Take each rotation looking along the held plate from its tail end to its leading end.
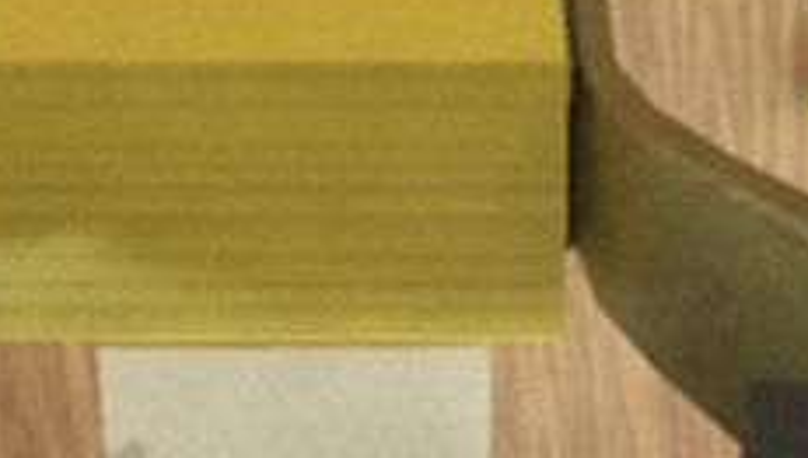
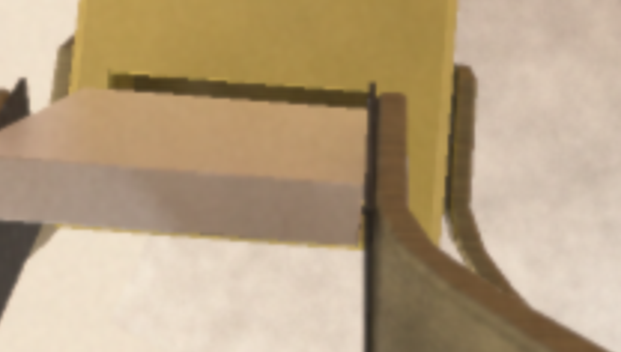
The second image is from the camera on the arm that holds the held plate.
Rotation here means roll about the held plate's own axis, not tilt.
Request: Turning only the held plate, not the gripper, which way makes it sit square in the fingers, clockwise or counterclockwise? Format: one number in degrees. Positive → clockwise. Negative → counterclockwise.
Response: -4

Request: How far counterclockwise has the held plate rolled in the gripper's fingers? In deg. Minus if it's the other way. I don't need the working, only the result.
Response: -4

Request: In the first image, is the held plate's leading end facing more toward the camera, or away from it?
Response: Toward
